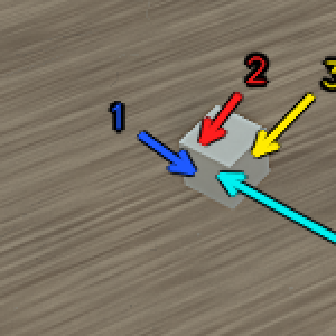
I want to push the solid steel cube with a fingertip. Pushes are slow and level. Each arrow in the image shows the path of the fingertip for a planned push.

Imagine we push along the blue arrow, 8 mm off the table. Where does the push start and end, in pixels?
From [142, 135] to [191, 171]

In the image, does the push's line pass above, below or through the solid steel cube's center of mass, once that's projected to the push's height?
Below it

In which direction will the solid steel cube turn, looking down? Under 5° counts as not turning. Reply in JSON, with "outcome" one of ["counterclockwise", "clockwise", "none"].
{"outcome": "counterclockwise"}
